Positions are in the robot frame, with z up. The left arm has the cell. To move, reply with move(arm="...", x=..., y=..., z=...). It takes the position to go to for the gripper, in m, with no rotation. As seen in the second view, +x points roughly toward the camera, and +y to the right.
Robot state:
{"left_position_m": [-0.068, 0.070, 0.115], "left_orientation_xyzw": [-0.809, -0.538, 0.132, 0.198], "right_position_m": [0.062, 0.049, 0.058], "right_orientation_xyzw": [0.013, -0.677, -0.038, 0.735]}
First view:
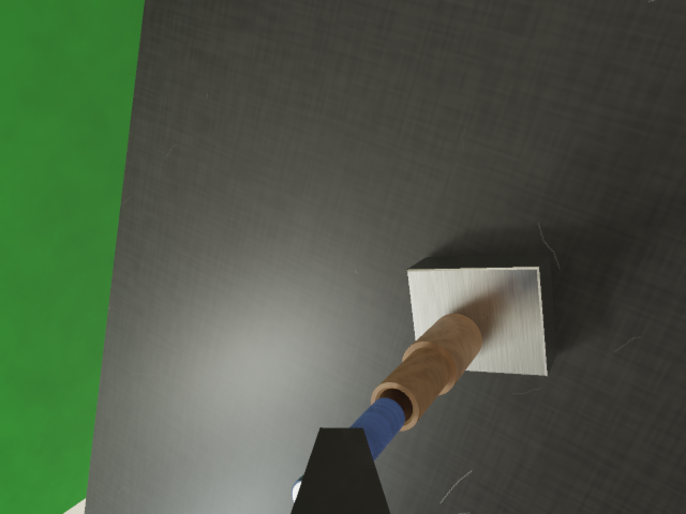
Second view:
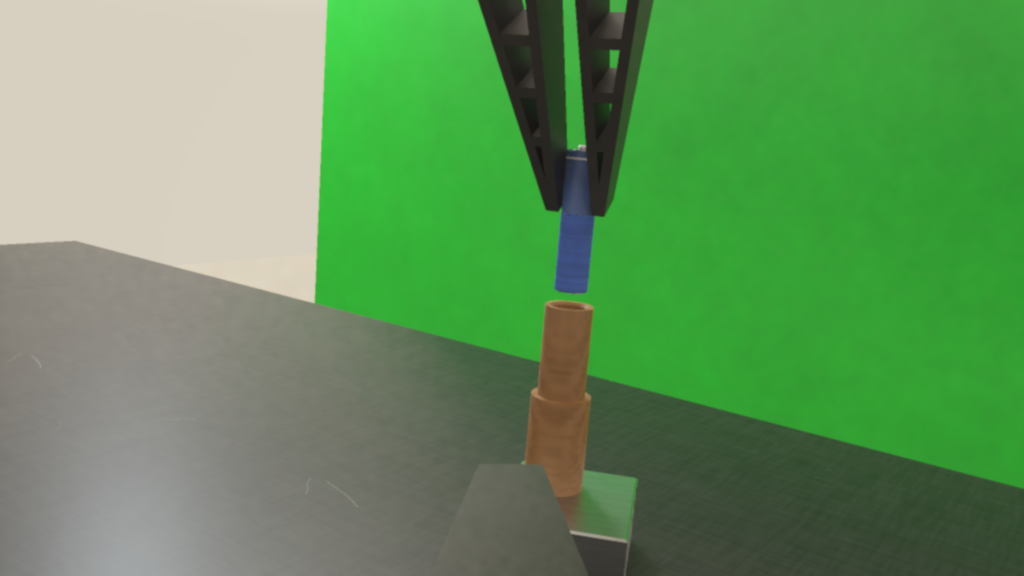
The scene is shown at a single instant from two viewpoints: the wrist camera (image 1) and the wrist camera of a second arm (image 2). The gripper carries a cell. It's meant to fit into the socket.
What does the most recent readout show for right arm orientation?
[0.013, -0.677, -0.038, 0.735]
